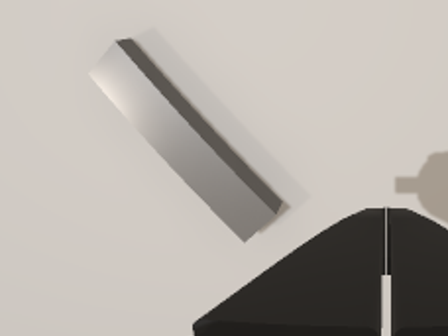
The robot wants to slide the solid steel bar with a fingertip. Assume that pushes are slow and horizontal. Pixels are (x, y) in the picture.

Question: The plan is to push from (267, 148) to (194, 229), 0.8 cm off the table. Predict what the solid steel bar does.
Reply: It slides, and turns clockwise by about 45° (seen from above).
